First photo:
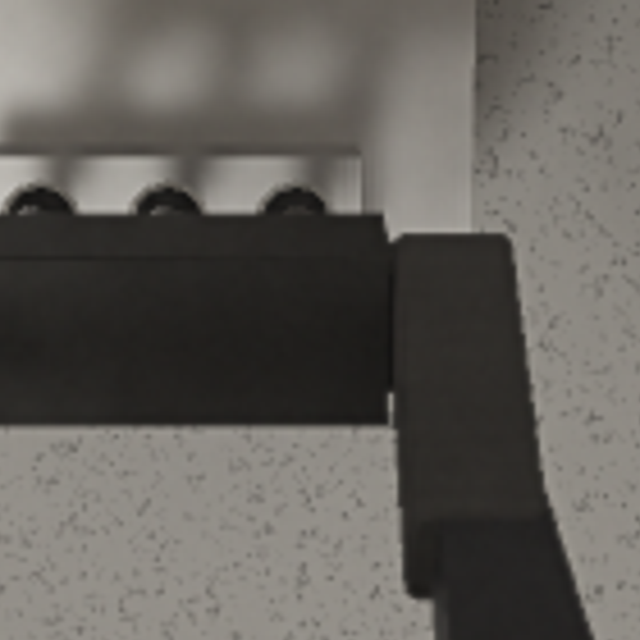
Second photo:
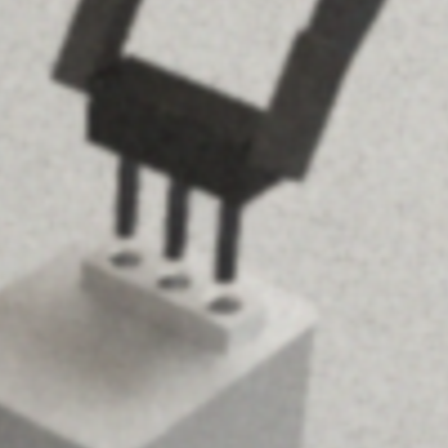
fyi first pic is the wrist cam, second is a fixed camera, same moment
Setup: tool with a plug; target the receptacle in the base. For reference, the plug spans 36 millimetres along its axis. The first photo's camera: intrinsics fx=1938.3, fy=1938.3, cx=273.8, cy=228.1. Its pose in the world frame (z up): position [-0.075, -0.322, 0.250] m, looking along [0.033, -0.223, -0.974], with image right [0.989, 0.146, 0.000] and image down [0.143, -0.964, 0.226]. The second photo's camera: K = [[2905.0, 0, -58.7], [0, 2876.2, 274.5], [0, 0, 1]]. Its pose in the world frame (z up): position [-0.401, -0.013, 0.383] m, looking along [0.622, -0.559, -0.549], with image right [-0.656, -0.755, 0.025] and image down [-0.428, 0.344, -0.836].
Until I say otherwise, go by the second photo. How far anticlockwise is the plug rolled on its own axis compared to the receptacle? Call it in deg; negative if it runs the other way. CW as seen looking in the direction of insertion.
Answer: 0

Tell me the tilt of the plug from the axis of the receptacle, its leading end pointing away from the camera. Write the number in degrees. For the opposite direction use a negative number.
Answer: 0
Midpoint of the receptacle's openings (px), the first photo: [168, 222]
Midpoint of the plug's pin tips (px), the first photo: [165, 232]
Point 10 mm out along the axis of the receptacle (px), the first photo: [162, 247]
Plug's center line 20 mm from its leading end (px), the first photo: [152, 288]
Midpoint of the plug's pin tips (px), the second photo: [173, 255]
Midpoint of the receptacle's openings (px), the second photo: [173, 280]
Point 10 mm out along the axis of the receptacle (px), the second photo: [177, 237]
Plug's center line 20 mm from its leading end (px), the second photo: [181, 168]
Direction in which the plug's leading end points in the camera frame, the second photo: [-0.02, 0.84, 0.55]
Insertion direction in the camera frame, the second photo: [-0.03, 0.84, 0.55]
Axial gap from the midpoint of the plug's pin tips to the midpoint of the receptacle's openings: 6.0 mm
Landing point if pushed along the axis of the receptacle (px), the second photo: [171, 281]
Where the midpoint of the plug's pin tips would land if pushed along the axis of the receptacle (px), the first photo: [168, 217]
